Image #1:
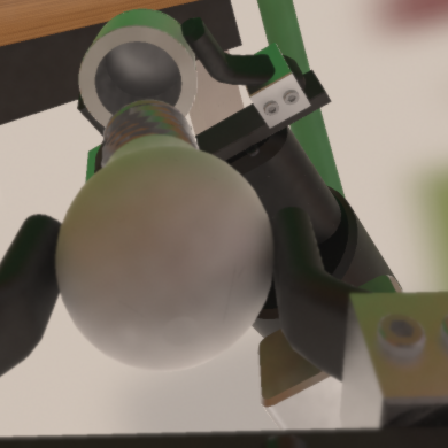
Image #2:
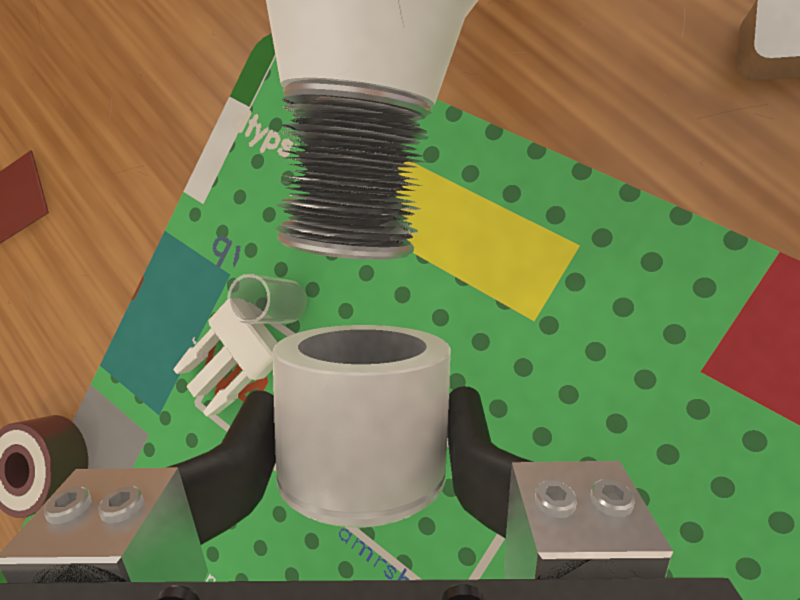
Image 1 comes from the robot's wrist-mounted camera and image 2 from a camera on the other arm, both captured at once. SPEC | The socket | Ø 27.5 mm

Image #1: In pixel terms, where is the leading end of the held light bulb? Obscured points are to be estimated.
(148, 139)

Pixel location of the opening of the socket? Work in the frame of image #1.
(138, 83)

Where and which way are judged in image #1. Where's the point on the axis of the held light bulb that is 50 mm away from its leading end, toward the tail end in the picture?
(165, 242)

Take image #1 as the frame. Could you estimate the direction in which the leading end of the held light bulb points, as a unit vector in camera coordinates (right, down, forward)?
[-0.19, -0.35, 0.92]

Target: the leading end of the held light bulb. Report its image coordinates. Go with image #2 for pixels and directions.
(346, 246)

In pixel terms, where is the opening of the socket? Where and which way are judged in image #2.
(363, 344)

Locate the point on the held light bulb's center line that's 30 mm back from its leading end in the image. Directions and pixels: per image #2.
(361, 70)

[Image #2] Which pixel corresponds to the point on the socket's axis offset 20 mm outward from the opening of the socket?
(363, 251)

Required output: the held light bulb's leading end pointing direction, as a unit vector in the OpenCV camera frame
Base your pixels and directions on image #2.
[-0.11, 0.96, 0.25]

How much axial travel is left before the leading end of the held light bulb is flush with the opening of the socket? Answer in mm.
22 mm

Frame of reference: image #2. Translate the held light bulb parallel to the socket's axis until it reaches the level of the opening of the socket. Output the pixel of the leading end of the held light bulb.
(346, 358)

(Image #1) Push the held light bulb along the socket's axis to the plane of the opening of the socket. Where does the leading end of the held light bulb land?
(151, 112)

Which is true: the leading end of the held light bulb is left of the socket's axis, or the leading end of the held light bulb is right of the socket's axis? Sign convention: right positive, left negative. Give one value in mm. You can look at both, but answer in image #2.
-3

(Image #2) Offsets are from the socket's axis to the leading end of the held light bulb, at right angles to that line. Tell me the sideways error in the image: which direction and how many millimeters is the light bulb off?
Left, 3 mm

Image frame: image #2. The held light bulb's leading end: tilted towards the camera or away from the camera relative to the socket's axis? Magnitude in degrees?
away, 5 deg

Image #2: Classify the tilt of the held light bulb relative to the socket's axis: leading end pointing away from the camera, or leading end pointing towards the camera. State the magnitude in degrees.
away, 5 deg

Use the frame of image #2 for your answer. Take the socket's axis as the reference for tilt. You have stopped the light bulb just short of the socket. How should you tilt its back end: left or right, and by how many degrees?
Left, 5°

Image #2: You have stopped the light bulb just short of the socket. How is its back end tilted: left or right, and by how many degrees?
Right, 5°

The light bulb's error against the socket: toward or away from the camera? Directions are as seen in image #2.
Toward
